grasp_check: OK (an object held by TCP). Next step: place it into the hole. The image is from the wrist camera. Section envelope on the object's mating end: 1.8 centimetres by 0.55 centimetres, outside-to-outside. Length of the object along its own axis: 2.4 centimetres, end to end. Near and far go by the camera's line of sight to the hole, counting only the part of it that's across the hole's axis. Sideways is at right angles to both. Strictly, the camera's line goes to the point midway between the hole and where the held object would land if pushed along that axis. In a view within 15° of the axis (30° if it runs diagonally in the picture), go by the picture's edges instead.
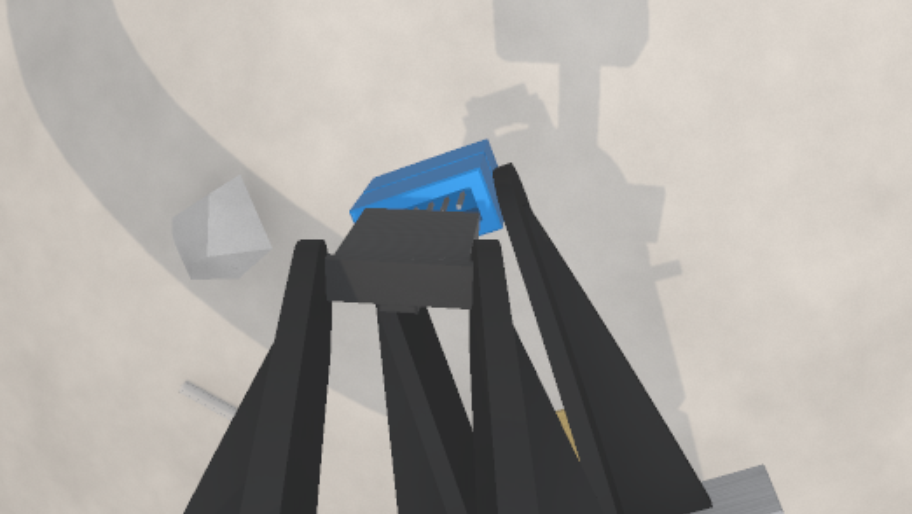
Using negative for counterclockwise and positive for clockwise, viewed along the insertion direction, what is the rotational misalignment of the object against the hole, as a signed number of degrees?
+21°

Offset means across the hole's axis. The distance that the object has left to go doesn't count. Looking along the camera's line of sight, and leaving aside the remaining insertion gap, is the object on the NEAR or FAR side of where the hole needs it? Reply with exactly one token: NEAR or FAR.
NEAR

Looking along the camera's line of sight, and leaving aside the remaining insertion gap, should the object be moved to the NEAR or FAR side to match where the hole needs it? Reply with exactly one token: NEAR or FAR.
FAR
